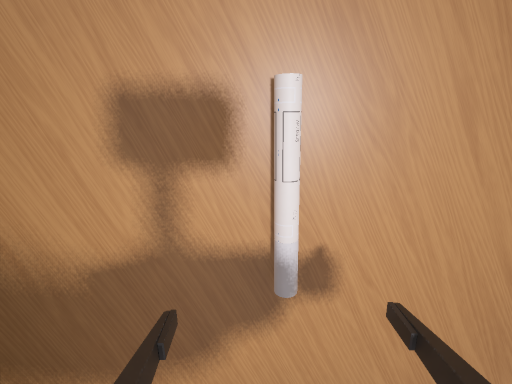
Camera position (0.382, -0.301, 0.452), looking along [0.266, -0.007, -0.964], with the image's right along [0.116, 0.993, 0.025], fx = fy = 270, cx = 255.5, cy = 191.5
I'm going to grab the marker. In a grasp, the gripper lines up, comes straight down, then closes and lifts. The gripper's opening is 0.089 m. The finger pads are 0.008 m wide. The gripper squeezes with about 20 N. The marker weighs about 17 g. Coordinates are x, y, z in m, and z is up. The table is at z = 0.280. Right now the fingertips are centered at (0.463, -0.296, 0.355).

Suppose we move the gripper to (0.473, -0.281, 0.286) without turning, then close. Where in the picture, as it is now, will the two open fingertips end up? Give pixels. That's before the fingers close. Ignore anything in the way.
(228, 254) and (358, 250)

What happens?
It's held firmly, and lifts cleanly.
